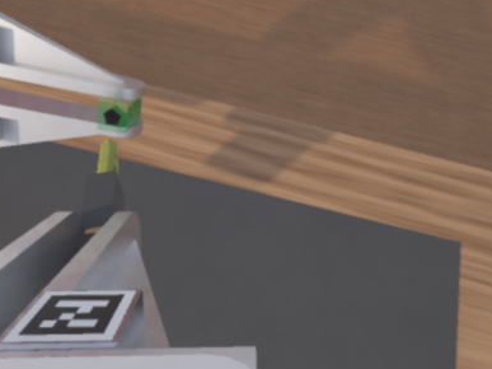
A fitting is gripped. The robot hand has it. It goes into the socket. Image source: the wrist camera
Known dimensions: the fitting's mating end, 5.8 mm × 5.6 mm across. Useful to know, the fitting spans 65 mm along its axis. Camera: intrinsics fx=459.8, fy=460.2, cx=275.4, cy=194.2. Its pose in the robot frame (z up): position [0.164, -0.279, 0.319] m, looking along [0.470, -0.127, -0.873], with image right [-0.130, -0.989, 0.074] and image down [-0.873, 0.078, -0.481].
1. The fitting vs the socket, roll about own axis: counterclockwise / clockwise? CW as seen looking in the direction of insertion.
counterclockwise
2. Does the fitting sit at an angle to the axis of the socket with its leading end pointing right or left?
left
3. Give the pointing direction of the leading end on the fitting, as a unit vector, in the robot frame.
[0.93, 0.06, -0.36]
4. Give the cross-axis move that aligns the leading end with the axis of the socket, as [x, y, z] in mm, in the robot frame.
[4.5, 0.8, 6.3]
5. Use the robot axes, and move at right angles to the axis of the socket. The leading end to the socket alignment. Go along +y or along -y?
+y
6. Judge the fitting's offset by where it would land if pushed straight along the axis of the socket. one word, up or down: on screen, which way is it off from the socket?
down
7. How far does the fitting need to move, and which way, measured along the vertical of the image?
7.7 mm toward the top
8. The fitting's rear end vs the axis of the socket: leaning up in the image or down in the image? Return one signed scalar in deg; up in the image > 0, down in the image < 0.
-14
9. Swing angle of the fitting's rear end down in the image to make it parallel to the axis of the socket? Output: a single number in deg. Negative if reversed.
-14
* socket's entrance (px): (112, 117)
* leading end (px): (110, 145)
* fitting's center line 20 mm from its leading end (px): (107, 178)
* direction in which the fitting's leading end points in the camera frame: [-0.21, -0.64, 0.74]
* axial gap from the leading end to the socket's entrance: 9.2 mm
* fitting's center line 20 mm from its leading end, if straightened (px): (92, 166)
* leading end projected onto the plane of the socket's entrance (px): (117, 136)
